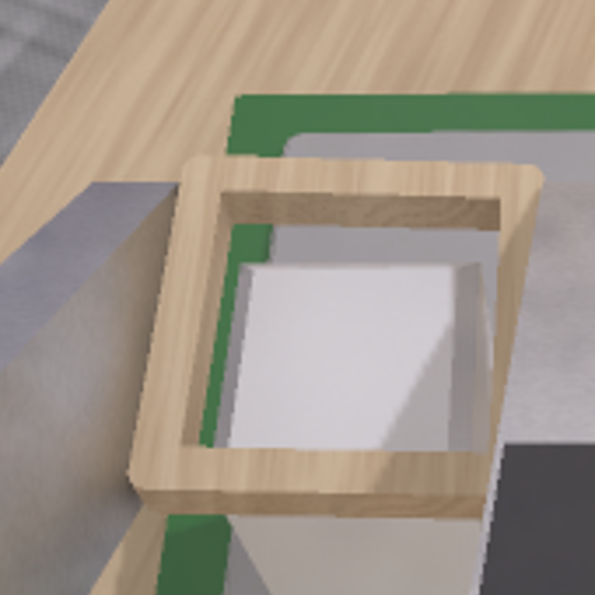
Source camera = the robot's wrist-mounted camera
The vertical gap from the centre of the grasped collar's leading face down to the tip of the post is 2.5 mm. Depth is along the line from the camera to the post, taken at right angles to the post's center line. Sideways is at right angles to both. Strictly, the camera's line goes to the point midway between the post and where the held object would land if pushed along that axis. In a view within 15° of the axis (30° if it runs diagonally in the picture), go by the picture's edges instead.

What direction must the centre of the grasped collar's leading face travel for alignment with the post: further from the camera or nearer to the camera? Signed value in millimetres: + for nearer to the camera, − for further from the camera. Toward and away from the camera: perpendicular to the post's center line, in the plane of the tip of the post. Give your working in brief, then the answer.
Lower end at (356, 346), post at (346, 358)
Gap along the axis ≈ 2.5 mm
Pushed straight on, it lands at (360, 359)
Its miss has a component of 5.0 px nearer to the camera
Scale that way ≈ 9.03 px/mm
Offset = 5.0 / 9.03 = 0.6 mm
=> -0.6

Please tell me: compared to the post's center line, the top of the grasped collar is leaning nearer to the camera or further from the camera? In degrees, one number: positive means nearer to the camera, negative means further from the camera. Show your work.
Lower end at (356, 346)
10 mm back along its center line: (343, 292)
If it were straight, that would be at (338, 290)
The difference has a component of 3.9 px nearer to the camera
At about 9.52 px/mm, that's 3.9 / 9.52 = 0.4 mm
Its top leans asin(0.4 / 10) = 2° that way, so its lower end points further from the camera
=> 2

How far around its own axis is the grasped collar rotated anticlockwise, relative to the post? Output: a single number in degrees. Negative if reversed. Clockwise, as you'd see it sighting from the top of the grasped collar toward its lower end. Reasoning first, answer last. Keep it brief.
Across its lower end, its midline runs from (171, 341) to (539, 350)
Matched to the post, that would run from (170, 343) to (539, 348)
So it's rolled about 1° clockwise
=> -1
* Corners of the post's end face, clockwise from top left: (253, 269), (457, 268), (446, 452), (227, 455)
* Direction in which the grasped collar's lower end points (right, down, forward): [-0.05, 0.50, 0.86]
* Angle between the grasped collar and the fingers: 51°
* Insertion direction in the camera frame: [0.00, 0.52, 0.85]
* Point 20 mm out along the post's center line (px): (309, 242)
